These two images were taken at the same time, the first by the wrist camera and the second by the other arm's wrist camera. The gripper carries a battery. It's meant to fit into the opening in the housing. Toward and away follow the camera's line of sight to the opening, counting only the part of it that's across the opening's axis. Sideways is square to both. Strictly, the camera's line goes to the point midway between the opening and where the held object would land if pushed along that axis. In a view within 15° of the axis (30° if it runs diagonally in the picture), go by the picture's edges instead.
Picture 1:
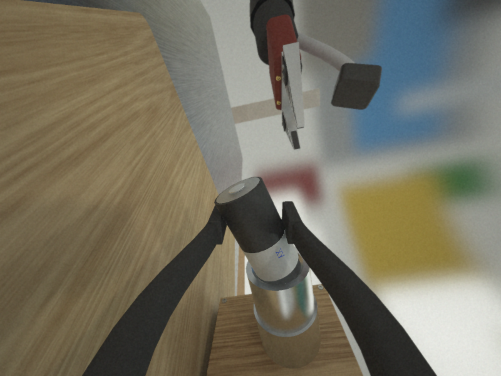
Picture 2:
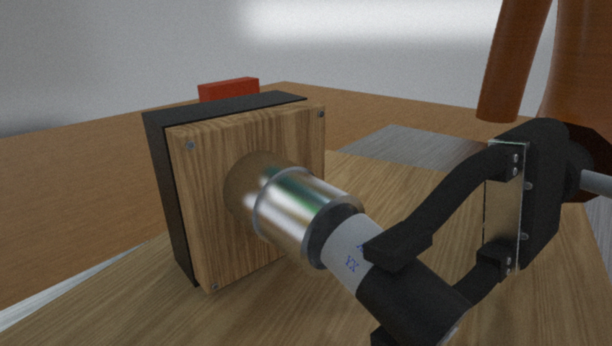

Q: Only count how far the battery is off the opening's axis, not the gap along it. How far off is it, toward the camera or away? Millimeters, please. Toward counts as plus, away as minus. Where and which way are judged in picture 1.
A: +2.6 mm
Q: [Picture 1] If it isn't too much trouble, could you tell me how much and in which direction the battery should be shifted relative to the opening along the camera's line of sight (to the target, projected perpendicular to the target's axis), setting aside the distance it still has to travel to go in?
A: 2.6 mm away from the camera
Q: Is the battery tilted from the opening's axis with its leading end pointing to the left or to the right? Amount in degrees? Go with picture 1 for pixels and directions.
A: 14° right
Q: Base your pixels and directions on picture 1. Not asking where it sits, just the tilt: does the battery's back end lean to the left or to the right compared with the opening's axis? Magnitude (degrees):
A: 14° left
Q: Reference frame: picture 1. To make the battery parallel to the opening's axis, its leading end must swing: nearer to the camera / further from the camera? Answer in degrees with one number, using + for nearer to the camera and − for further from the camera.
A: 0
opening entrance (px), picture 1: (276, 263)
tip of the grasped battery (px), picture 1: (276, 261)
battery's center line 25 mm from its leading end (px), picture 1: (261, 234)
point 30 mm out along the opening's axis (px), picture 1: (270, 229)
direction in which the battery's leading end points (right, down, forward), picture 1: [0.43, 0.85, 0.31]
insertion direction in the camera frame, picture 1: [0.20, 0.92, 0.34]
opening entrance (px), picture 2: (335, 236)
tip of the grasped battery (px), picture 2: (344, 238)
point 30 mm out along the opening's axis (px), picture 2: (381, 267)
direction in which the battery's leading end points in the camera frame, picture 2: [-0.62, -0.53, 0.57]
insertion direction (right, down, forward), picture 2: [-0.64, -0.32, 0.70]
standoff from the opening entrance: 4.1 mm
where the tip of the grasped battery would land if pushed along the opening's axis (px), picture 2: (338, 235)
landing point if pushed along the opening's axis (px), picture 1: (277, 266)
